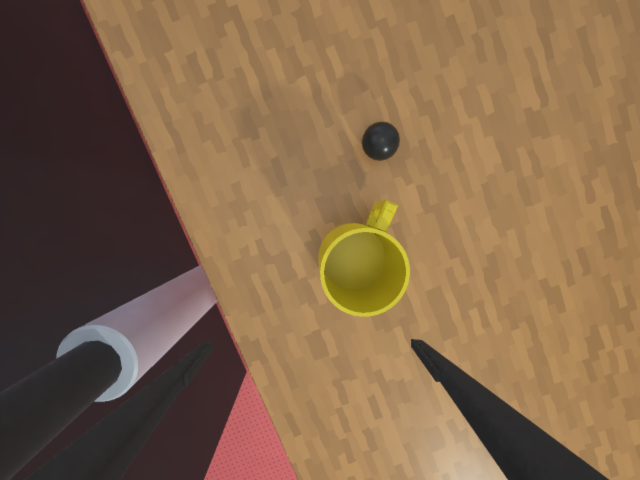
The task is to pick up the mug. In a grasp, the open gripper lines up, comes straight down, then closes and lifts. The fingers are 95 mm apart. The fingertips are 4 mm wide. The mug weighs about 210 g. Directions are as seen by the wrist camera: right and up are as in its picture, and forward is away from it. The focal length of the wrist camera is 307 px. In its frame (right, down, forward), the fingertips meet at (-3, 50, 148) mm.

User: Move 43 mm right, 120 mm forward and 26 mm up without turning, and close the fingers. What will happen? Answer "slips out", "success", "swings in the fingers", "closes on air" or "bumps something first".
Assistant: closes on air
